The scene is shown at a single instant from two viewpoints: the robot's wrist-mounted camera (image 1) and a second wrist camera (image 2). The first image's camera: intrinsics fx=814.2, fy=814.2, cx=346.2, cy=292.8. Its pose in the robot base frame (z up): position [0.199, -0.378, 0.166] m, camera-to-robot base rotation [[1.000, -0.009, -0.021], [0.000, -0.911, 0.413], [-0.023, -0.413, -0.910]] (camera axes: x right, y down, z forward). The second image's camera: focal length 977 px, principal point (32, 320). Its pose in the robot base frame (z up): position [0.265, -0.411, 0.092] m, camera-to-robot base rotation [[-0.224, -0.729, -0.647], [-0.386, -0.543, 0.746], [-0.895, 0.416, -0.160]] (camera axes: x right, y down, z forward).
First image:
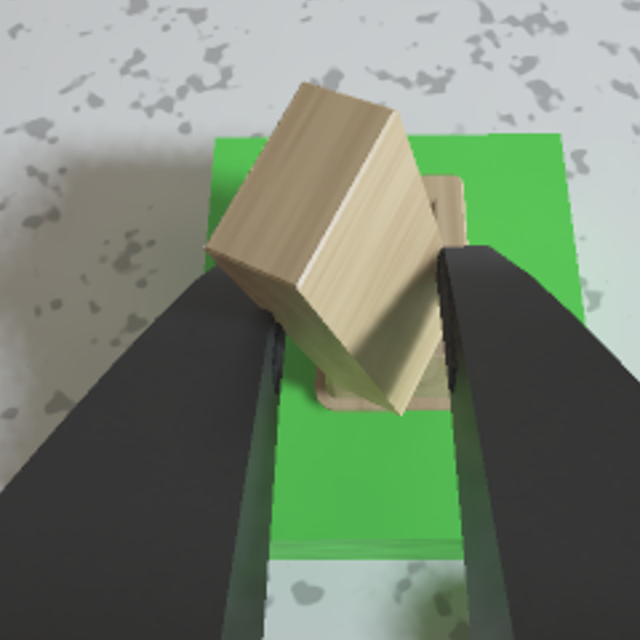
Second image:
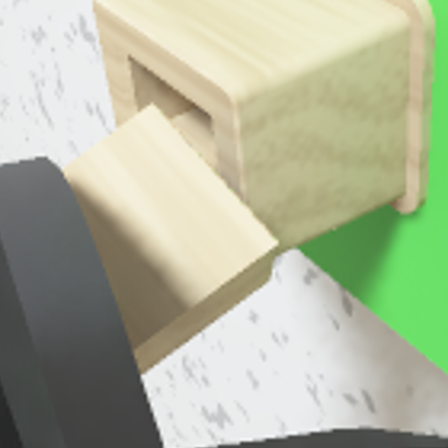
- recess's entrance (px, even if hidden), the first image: (395, 261)
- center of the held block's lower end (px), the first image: (399, 342)
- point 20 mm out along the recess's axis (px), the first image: (399, 195)
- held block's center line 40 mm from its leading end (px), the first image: (326, 222)
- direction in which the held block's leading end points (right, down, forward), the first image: [0.25, 0.37, 0.90]
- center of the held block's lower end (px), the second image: (214, 191)
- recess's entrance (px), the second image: (166, 129)
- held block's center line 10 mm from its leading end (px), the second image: (138, 248)
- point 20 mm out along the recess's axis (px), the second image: (12, 197)
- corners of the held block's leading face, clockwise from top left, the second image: (154, 101), (280, 242), (272, 278), (158, 149)
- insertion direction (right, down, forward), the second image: [0.89, -0.42, 0.16]
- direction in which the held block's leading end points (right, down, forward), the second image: [0.81, -0.59, 0.04]
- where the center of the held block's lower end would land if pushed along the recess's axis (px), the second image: (234, 182)
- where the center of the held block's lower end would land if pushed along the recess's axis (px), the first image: (399, 347)
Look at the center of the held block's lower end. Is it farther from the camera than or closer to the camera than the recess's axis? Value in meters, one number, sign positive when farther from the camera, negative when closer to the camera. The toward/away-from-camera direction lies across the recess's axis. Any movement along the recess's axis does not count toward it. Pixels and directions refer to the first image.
-0.0146
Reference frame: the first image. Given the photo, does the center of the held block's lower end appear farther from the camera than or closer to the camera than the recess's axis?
closer
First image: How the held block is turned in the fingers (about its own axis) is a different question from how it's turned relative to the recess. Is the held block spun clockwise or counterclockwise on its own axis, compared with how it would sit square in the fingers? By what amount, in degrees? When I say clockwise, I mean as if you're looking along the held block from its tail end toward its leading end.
clockwise, 28°
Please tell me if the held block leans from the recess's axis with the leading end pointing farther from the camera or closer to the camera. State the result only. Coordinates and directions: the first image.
farther
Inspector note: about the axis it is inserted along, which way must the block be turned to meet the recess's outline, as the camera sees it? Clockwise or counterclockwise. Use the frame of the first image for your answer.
counterclockwise
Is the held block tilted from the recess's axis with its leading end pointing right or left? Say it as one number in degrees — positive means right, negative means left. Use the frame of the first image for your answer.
13
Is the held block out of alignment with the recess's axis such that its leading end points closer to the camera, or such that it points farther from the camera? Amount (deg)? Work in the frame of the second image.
closer, 6°
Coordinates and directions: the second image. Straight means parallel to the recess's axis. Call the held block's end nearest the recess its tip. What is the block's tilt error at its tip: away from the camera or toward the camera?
The tip is off by 6° toward the camera.
